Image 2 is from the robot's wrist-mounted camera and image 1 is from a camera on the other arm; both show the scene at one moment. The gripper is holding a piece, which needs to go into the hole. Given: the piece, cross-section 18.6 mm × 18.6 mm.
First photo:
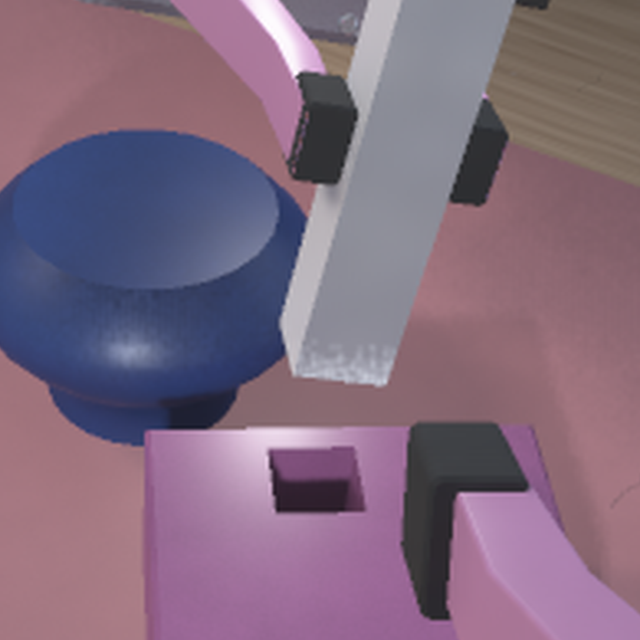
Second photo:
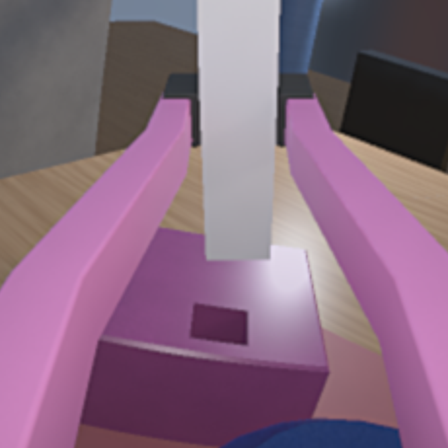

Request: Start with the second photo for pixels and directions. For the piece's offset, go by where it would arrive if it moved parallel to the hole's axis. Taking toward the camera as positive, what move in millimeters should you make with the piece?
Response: -1.5 mm
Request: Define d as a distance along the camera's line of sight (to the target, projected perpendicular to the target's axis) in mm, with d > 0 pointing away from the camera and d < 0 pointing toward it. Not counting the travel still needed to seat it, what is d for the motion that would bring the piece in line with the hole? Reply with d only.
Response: 1.5
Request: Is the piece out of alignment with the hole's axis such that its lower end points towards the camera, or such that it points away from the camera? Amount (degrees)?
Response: Away, 10°
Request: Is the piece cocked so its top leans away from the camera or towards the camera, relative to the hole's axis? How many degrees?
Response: Towards, 10°
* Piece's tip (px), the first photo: (331, 354)
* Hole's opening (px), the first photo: (316, 479)
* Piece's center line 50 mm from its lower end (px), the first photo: (402, 120)
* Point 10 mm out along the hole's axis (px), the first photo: (320, 447)
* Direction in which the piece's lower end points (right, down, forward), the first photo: [-0.19, 0.78, 0.60]
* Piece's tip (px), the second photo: (238, 240)
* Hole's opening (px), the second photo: (220, 323)
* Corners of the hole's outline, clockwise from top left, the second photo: (193, 302), (248, 310), (248, 346), (189, 337)
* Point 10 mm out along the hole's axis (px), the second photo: (225, 300)
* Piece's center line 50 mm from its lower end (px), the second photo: (238, 87)
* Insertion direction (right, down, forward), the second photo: [-0.18, 0.95, 0.27]
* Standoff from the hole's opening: 34.7 mm
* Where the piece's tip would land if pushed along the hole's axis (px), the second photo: (219, 326)
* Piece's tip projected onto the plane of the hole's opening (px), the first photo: (315, 474)
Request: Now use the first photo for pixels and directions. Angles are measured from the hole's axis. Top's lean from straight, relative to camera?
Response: 10° away from the camera.
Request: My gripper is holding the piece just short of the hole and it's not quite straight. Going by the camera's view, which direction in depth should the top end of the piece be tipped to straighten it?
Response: Toward the camera
